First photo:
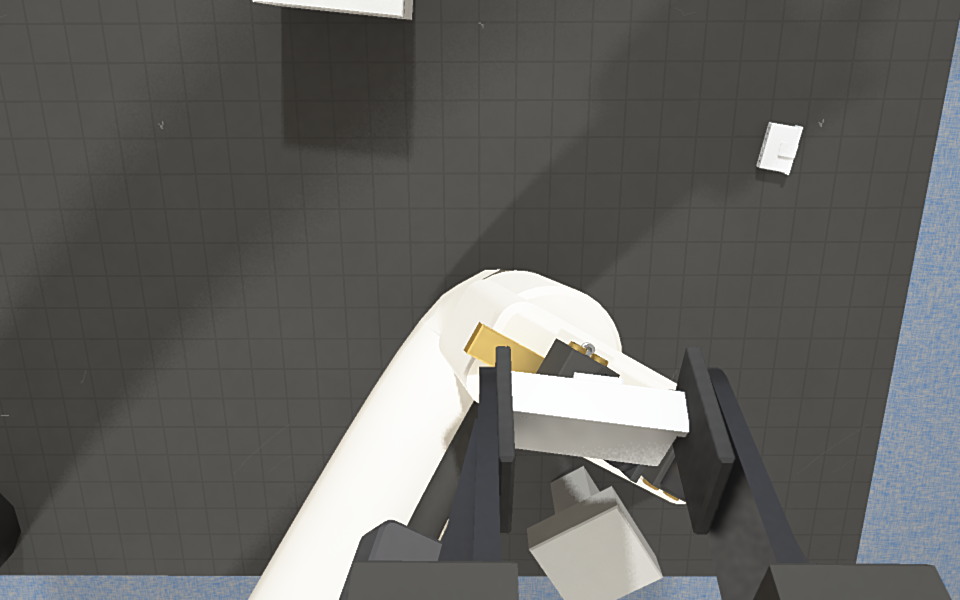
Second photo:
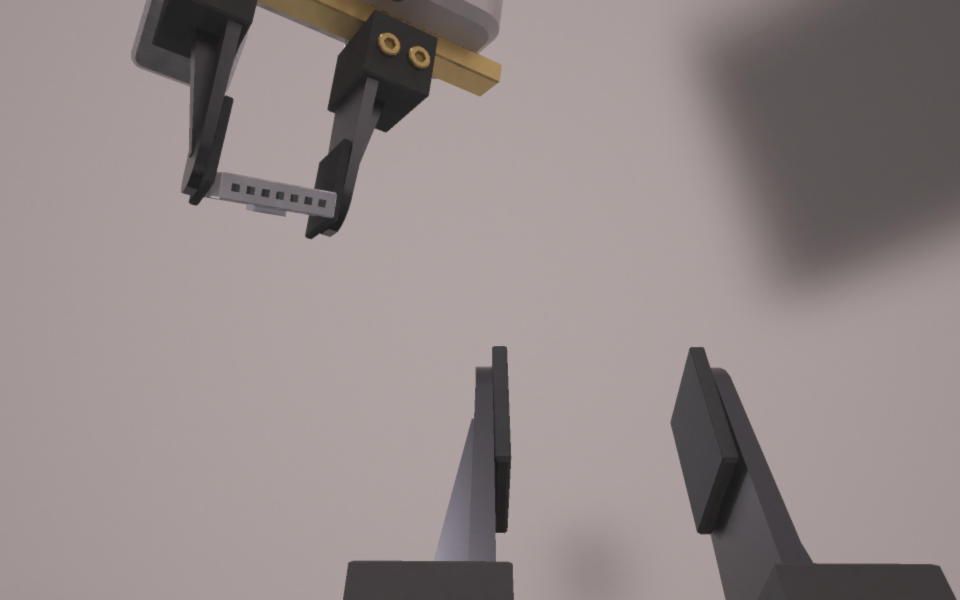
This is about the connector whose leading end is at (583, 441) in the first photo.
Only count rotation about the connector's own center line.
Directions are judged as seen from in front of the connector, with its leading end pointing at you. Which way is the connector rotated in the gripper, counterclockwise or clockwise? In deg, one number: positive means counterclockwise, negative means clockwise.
7.3
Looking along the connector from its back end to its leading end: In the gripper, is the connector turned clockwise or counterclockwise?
clockwise
